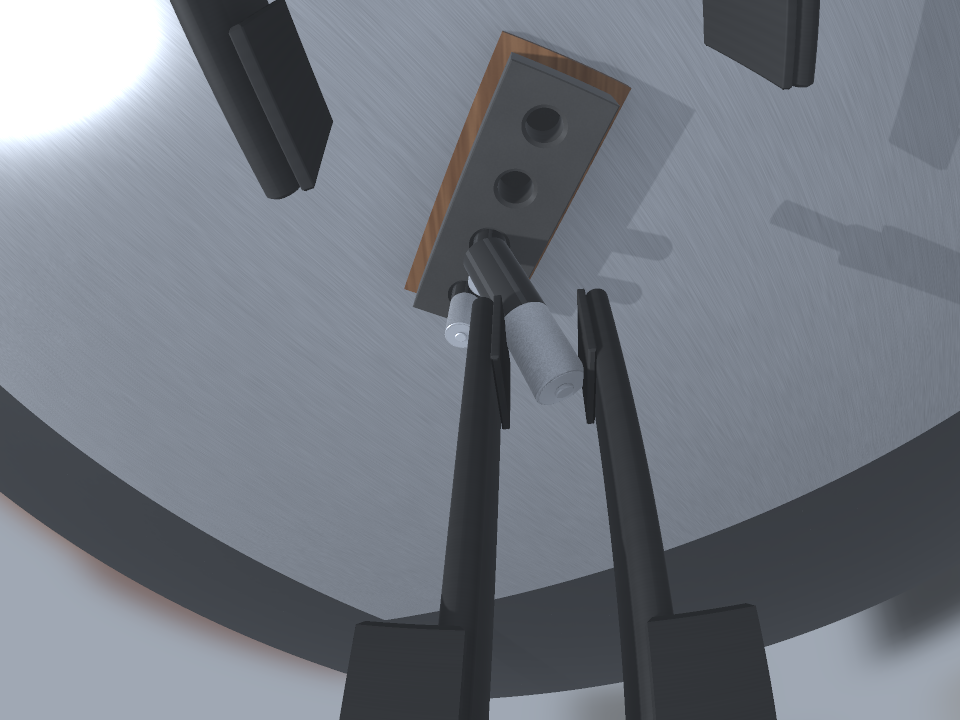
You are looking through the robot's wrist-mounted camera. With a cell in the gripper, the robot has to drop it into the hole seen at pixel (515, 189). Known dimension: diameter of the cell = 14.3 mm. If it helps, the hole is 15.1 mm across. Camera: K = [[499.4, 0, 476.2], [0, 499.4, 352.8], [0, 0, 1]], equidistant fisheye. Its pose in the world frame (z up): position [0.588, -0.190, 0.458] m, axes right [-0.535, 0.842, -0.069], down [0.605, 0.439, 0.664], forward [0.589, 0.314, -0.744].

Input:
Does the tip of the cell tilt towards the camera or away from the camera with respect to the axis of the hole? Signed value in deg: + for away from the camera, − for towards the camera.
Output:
-12
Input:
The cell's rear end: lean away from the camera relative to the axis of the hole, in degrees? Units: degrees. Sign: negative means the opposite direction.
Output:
12
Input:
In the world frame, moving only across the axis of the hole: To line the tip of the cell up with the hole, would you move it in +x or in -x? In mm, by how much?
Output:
+x, 0.4 mm
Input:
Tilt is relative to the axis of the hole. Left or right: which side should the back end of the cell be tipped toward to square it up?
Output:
Left
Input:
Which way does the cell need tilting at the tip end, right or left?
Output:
Right
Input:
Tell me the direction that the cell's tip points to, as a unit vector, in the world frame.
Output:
[0.06, -0.47, -0.88]
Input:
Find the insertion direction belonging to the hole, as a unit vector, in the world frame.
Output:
[0.00, 0.00, -1.00]
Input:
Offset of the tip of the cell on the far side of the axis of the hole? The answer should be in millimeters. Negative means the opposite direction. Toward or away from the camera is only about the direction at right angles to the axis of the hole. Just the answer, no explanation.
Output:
-6.0
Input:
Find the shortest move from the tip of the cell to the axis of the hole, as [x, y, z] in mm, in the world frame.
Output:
[0.4, 11.0, 0.0]
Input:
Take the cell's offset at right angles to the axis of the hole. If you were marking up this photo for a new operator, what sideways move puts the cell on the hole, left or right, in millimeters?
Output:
Right, 9.2 mm
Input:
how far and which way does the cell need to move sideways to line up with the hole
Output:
9.2 mm right
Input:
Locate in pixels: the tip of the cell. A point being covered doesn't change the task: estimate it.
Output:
[485, 255]
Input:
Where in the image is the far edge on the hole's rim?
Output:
[514, 205]
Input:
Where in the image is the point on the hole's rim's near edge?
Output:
[516, 172]
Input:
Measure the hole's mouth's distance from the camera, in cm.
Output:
21.2 cm
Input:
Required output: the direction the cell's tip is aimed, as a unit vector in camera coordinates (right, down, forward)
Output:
[-0.37, -0.75, 0.55]
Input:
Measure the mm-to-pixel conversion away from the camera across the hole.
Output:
2.2
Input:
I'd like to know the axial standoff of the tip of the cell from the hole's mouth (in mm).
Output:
66.8 mm
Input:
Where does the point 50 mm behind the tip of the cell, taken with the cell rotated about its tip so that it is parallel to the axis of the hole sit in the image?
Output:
[472, 371]
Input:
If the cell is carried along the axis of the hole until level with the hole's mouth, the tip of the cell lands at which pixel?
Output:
[494, 174]
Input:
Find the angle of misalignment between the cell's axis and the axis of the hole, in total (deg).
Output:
28 degrees
